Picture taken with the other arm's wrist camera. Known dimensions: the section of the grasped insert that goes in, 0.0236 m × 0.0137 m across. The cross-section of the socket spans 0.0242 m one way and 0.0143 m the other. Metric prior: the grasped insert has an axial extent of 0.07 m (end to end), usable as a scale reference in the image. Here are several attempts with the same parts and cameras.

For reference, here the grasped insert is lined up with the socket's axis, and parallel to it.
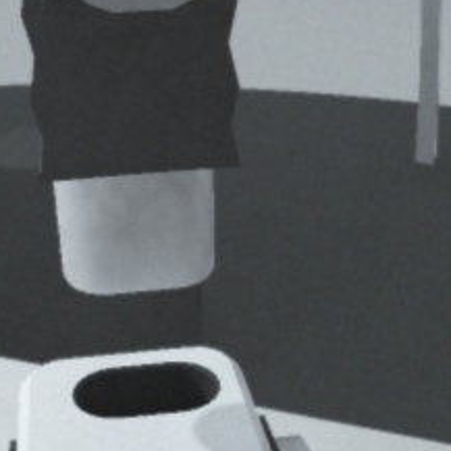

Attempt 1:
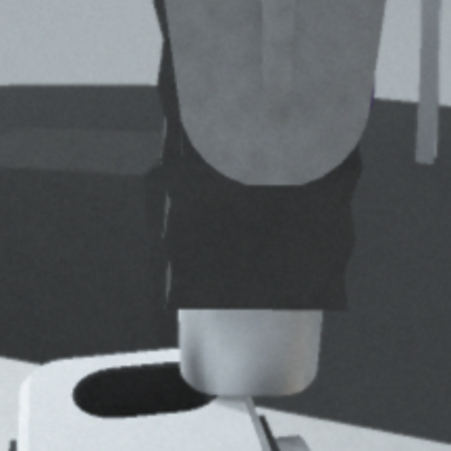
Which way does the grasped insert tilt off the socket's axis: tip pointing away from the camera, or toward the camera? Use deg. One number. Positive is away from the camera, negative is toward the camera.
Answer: 3

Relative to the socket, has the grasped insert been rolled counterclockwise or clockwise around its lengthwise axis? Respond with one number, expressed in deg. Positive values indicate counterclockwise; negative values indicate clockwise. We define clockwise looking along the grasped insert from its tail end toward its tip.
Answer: -9

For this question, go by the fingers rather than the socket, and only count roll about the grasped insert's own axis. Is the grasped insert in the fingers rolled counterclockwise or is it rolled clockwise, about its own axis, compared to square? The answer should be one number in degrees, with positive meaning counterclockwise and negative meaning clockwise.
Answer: 0
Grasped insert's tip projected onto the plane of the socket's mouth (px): (248, 378)
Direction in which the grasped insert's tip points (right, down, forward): [0.07, 0.79, 0.60]
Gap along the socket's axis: 1 mm

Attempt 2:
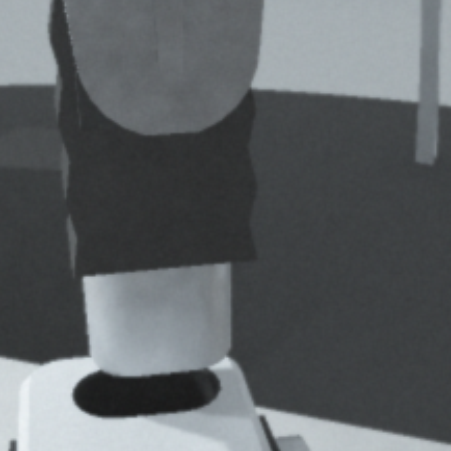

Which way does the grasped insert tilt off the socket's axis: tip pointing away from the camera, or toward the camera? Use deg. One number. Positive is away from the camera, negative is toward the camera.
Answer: -4

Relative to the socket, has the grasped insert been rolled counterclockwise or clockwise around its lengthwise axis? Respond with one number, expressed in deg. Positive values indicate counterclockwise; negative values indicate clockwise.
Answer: 1

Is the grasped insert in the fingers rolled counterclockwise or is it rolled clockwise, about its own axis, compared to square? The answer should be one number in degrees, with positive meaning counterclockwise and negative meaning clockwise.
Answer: 0
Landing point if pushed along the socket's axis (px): (162, 384)
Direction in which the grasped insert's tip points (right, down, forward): [0.08, 0.86, 0.50]
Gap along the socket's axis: 6 mm

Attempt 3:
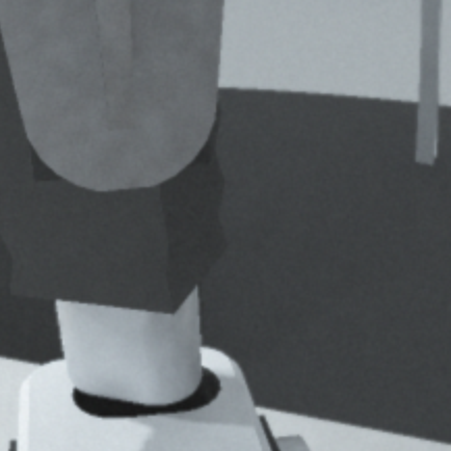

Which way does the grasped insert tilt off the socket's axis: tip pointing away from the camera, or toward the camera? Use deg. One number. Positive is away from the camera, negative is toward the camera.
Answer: -1

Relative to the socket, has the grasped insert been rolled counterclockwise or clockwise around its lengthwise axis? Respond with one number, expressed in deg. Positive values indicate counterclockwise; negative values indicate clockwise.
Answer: -29

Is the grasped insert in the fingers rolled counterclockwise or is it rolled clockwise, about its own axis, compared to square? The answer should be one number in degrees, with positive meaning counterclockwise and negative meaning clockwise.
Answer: -29
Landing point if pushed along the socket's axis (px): (135, 390)
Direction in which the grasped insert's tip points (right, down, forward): [0.11, 0.84, 0.54]
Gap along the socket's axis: 2 mm

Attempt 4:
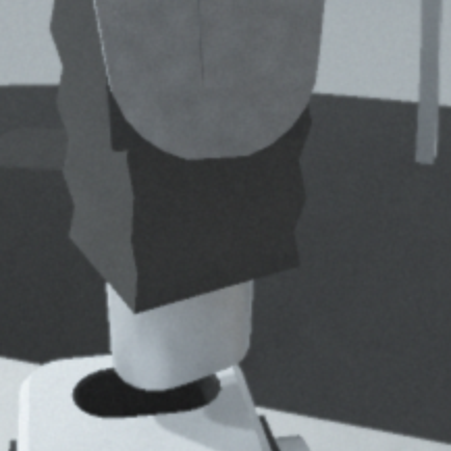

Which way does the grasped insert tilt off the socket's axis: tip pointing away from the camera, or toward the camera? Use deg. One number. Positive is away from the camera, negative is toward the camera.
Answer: 6

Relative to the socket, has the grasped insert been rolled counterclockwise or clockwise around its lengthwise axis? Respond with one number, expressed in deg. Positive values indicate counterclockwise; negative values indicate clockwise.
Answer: 19

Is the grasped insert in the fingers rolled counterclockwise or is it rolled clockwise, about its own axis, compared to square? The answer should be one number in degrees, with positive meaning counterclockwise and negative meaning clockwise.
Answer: 19
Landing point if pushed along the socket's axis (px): (182, 389)
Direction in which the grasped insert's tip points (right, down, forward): [0.06, 0.76, 0.64]
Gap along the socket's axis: 7 mm

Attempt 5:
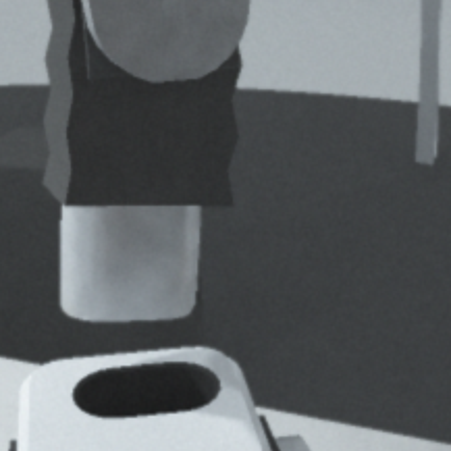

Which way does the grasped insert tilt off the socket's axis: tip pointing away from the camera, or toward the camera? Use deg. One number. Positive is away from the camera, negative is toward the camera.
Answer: -11

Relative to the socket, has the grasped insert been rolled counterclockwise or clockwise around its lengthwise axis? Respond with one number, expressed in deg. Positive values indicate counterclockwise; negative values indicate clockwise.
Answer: 9

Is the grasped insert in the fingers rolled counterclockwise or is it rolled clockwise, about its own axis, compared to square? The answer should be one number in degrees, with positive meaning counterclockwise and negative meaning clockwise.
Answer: -1
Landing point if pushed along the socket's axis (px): (131, 360)
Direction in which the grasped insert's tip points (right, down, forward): [-0.03, 0.92, 0.39]
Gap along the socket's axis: 11 mm

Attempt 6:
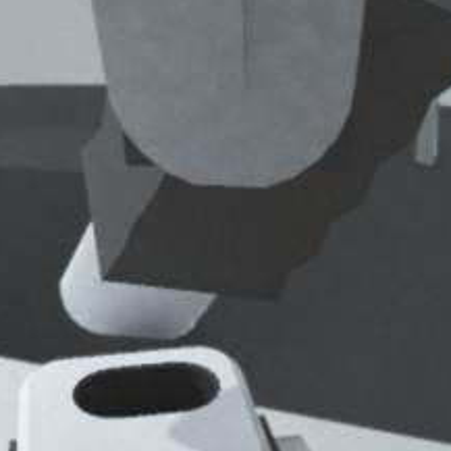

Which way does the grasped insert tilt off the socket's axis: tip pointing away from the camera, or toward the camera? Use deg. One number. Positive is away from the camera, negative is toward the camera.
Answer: 26

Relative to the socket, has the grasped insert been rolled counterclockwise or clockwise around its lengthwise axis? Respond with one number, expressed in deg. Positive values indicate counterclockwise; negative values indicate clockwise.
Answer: 7

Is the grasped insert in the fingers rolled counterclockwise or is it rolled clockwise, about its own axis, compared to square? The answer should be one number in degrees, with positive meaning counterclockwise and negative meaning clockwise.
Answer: 31
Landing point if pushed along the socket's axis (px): (133, 382)
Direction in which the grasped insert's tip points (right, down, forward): [-0.34, 0.49, 0.80]
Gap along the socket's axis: 16 mm

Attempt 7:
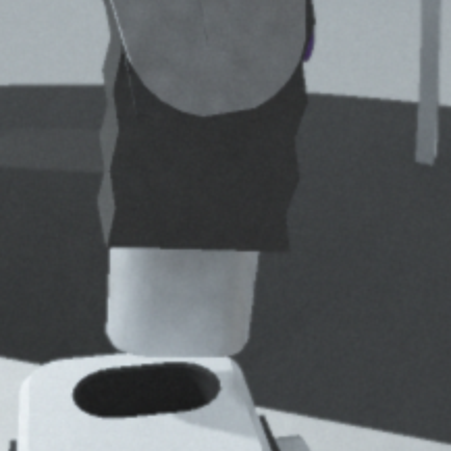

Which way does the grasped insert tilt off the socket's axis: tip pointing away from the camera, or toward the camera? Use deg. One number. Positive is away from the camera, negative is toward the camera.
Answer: -5

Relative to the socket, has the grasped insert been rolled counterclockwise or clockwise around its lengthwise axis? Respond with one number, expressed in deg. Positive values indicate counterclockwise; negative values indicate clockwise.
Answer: 0

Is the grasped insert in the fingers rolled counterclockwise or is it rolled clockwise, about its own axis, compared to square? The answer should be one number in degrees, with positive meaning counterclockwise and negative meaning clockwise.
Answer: 0
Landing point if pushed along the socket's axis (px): (178, 381)
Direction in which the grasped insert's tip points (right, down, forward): [-0.04, 0.87, 0.49]
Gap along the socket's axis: 8 mm
